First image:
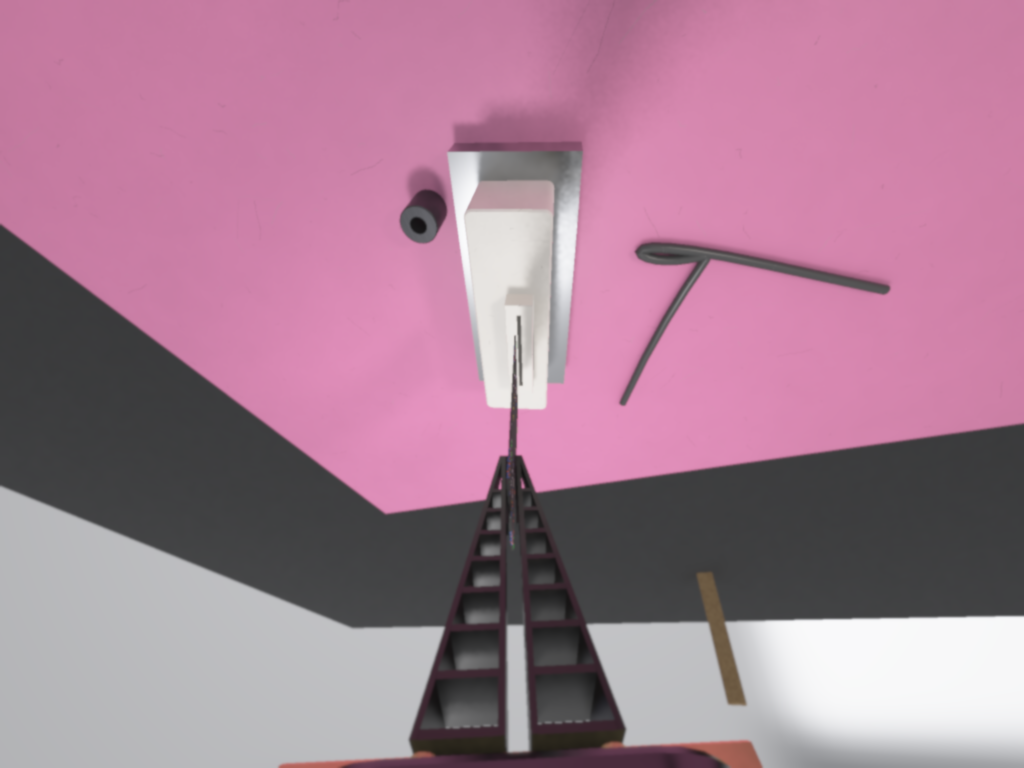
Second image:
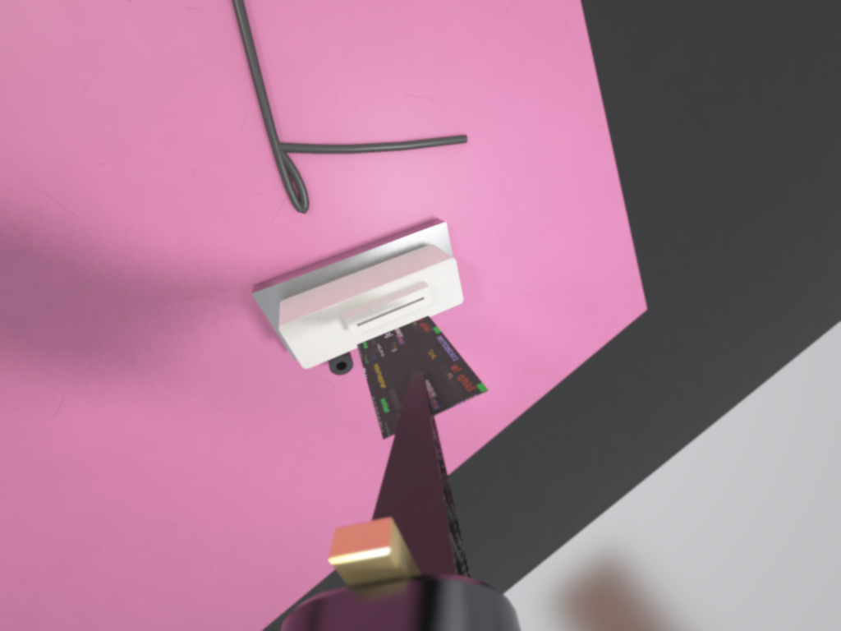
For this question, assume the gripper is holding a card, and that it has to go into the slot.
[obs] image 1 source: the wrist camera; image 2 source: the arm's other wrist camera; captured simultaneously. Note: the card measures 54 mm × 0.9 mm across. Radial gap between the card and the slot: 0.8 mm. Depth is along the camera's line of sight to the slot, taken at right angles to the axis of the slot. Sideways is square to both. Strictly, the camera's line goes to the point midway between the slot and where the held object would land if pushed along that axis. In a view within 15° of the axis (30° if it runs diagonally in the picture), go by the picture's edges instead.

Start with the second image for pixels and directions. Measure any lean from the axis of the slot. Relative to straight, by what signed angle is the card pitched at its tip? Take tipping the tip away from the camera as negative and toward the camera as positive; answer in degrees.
-3°

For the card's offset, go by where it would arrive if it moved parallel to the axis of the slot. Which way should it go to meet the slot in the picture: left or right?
Right

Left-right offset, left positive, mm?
5.4 mm

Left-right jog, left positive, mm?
-5.4 mm
